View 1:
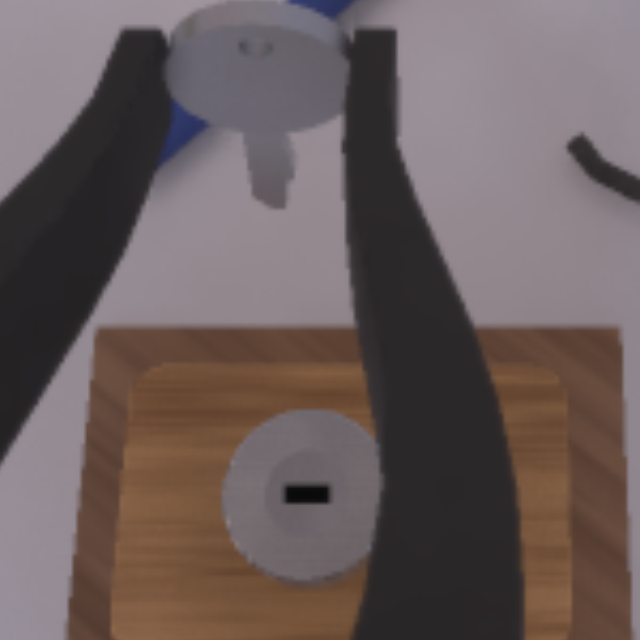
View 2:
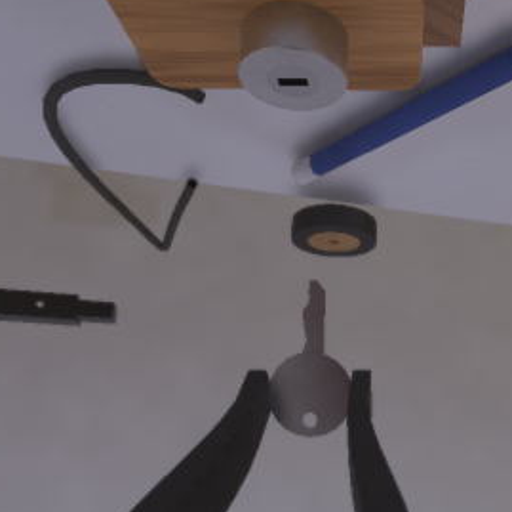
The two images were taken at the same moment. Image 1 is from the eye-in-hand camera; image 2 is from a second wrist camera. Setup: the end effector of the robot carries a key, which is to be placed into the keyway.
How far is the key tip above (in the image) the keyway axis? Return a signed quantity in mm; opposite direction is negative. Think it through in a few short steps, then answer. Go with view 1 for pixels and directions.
Tip at (279, 200), keyway at (306, 493)
Gap along the axis ≈ 37.3 mm
Pushed straight in, it lands at (303, 270)
Its miss has a component of 222.9 px up in the image
Scale that way ≈ 6.5 px/mm
Offset = 222.9 / 6.5 = 34.3 mm
Answer: +34.3
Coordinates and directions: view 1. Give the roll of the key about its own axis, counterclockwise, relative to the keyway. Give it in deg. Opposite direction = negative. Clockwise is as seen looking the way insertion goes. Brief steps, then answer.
Across its tip, its midline runs from (272, 200) to (287, 200)
Matched to the keyway, that would run from (272, 200) to (287, 200)
So it's rolled about 0°
Answer: 0
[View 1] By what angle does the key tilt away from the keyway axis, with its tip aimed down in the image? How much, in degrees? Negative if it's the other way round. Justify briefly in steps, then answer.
Tip at (279, 200)
30 mm back along its center line: (262, 73)
If it were straight, that would be at (254, 125)
The difference has a component of 54.0 px up in the image
At about 7.72 px/mm, that's 54.0 / 7.72 = 7.0 mm
Its tail end leans asin(7.0 / 30) = 13° that way, so its tip points down in the image
Answer: +13
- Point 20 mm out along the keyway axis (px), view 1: (294, 474)
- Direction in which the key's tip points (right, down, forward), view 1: [-0.03, 0.60, 0.80]
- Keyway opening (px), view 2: (293, 82)
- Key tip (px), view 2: (314, 280)
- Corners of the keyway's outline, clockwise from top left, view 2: (277, 78), (307, 78), (309, 86), (279, 85)
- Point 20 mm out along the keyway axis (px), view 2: (289, 160)
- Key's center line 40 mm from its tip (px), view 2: (310, 427)
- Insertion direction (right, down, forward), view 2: [0.01, -0.98, 0.20]
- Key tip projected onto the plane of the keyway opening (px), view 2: (319, 154)
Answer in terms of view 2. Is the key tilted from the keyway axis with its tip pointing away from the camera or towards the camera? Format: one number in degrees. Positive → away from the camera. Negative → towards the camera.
-13
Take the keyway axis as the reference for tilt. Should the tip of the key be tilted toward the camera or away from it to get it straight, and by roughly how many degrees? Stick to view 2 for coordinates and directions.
Away from the camera, 13°
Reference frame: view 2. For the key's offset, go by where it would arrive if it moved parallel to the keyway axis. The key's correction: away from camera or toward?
Toward the camera.
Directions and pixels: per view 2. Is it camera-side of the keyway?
No.
